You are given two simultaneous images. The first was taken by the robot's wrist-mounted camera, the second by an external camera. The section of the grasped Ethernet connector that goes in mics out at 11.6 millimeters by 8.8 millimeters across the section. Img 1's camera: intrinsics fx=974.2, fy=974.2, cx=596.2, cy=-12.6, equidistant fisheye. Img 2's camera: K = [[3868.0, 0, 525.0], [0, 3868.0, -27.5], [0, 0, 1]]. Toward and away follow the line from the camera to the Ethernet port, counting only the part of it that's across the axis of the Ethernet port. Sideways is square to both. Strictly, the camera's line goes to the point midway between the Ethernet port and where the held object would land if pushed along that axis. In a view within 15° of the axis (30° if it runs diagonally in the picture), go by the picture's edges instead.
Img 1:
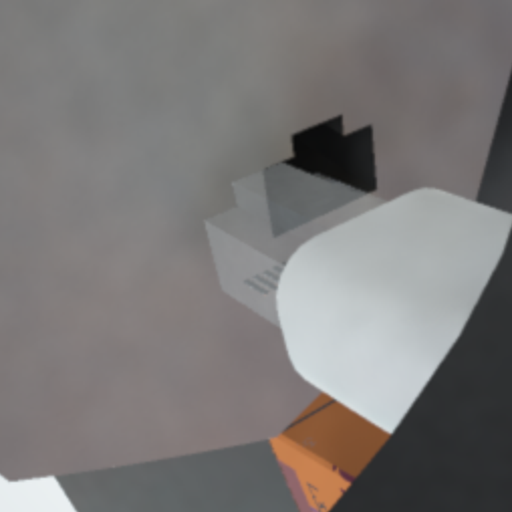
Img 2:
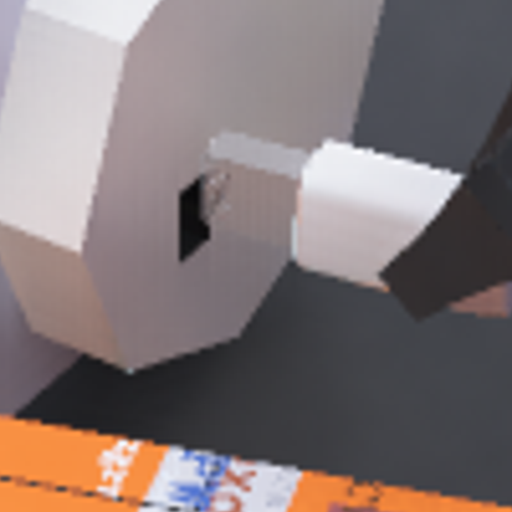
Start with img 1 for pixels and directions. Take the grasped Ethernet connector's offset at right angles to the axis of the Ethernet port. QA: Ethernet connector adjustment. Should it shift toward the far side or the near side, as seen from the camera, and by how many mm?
Far side, 4.9 mm

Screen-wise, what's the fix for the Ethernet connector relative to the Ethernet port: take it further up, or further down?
Take it further up on the screen.

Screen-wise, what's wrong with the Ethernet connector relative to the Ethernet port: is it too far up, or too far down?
It's too far down on the screen.

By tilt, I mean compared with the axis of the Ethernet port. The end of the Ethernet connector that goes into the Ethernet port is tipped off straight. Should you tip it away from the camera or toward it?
toward

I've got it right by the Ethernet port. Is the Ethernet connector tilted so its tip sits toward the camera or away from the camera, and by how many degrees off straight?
Tip away from the camera, 7°

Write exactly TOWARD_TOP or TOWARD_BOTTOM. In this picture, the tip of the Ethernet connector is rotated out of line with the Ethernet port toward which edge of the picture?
TOWARD_BOTTOM

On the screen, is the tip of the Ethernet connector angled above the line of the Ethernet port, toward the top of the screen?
No
